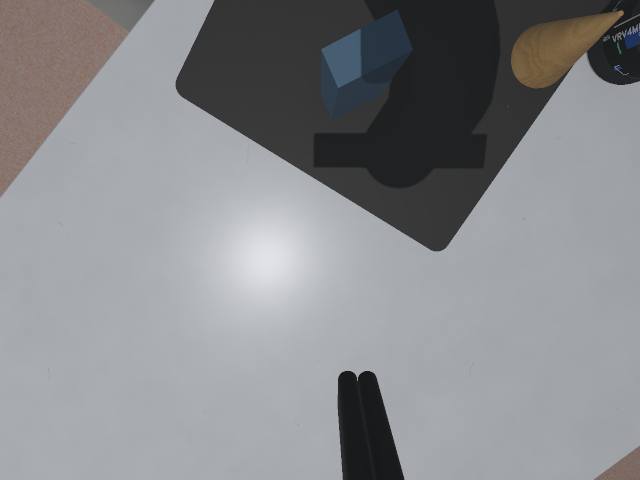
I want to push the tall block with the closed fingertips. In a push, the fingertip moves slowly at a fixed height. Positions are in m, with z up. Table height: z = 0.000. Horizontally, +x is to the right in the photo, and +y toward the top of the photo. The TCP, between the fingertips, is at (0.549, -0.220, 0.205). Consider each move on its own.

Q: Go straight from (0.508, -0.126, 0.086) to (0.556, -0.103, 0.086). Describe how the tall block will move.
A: It starts to tip over.

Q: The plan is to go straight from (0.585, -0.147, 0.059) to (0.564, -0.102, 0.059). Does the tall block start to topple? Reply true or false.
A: true

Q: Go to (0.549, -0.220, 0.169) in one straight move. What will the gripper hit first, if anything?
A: Nothing
